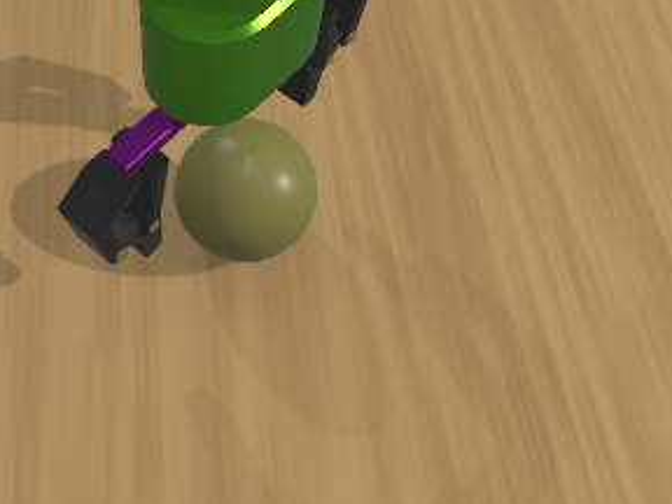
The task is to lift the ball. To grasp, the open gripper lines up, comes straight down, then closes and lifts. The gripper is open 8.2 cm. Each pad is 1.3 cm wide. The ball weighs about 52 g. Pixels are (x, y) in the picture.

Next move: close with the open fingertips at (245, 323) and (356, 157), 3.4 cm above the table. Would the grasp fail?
Yes.
